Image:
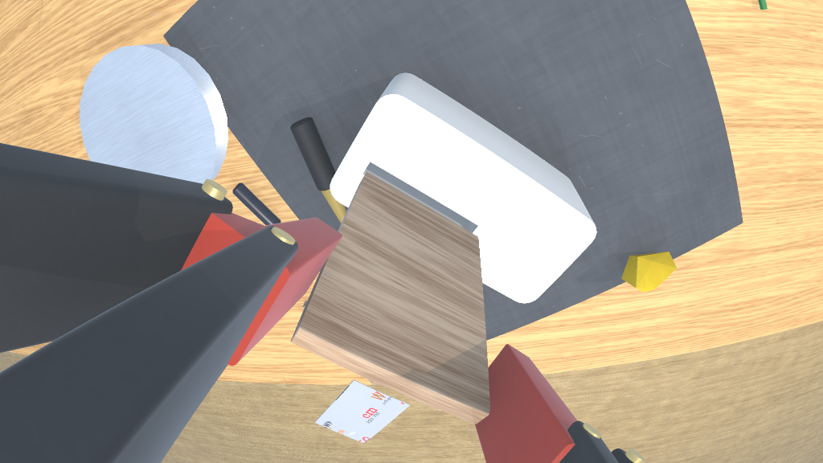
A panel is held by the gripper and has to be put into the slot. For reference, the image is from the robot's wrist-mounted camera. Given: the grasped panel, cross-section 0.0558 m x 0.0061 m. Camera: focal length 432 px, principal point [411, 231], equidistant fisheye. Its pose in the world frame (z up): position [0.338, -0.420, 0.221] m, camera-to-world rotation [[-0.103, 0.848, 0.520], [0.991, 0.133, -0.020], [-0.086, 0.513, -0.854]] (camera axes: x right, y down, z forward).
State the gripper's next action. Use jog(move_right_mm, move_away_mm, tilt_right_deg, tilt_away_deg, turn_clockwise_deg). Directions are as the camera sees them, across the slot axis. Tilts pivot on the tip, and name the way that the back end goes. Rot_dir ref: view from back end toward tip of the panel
jog(-0.1, -0.1, 0, 0, 0)
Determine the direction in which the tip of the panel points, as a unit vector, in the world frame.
[0.00, 0.00, -1.00]
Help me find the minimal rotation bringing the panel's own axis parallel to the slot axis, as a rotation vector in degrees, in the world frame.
[0, 0, 0]
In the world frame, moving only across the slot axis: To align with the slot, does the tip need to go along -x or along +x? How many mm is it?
-x, 0.1 mm
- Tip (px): [420, 210]
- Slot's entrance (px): [421, 200]
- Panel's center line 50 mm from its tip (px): [410, 282]
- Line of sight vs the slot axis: 27°
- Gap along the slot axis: 8.7 mm
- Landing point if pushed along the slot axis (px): [421, 200]
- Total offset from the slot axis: 0.1 mm
